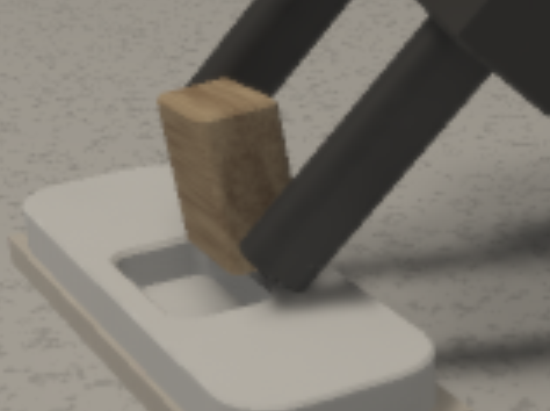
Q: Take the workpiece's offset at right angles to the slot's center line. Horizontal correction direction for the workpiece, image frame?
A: left

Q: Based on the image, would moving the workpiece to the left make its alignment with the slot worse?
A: No

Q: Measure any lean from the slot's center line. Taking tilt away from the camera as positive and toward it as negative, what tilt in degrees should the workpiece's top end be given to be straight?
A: -6°

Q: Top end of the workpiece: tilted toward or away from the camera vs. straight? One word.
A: away

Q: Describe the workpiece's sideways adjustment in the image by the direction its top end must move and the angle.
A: Right, 6°

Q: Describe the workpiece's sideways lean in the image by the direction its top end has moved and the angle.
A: Left, 6°

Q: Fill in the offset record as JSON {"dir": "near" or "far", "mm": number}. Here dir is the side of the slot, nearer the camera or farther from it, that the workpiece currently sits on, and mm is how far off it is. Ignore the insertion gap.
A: {"dir": "far", "mm": 5}
